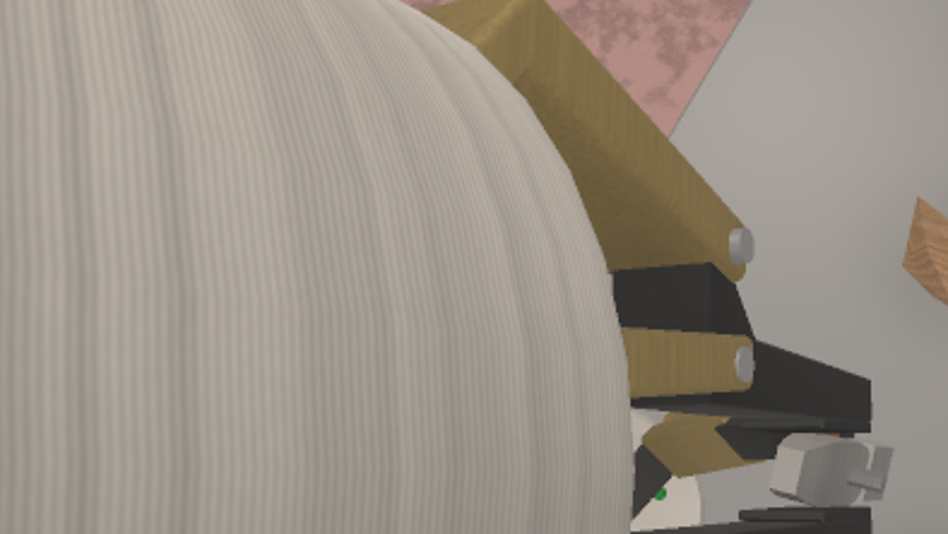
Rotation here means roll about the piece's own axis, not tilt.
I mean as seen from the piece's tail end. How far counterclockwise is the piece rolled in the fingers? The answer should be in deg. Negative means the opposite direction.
-14

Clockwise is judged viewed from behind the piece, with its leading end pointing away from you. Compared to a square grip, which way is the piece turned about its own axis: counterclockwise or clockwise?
clockwise

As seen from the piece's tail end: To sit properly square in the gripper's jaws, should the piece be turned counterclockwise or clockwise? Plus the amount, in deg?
counterclockwise, 14°
